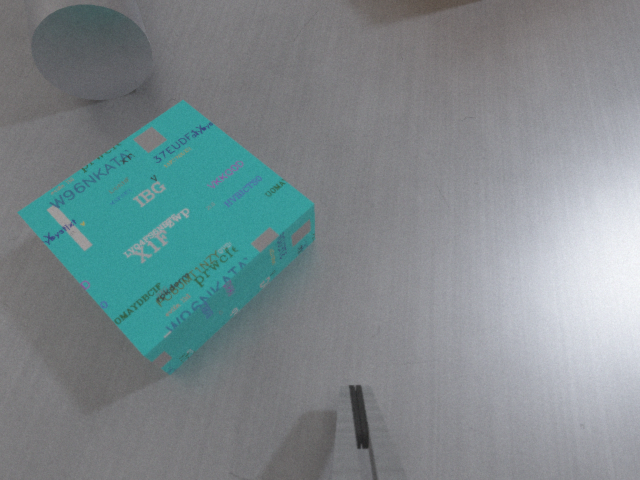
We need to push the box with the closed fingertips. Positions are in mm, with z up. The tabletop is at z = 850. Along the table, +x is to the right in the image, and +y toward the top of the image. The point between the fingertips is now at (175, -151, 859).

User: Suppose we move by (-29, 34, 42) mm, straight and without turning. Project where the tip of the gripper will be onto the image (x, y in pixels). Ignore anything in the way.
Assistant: (233, 206)

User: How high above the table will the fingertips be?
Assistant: 50 mm

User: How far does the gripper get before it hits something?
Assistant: All the way
